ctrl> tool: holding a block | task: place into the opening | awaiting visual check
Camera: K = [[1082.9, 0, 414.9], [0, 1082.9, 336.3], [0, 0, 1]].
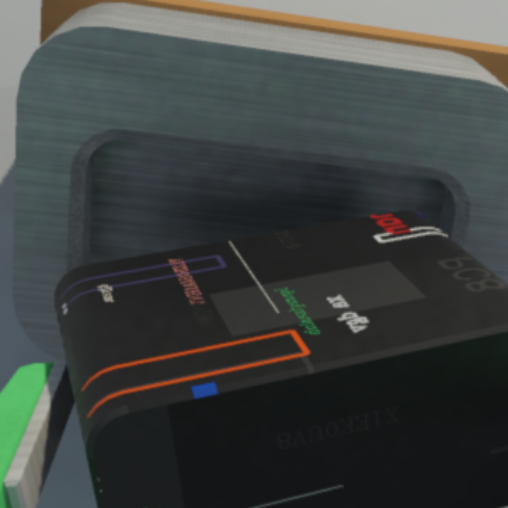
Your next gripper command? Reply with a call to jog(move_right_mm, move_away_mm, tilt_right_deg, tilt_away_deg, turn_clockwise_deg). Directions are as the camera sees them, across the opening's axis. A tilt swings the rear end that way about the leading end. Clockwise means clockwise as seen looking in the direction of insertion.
jog(2.6, -6.5, -13, 0, 13)
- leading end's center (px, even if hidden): (258, 314)
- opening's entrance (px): (271, 244)
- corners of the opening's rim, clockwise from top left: (86, 137), (463, 184), (435, 337), (78, 304)
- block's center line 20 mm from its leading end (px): (294, 370)
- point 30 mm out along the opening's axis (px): (277, 319)
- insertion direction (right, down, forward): [-0.15, -0.41, 0.90]
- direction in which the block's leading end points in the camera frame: [-0.36, -0.39, 0.85]
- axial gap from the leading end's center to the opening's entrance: 0.0126 m
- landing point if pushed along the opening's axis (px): (257, 283)
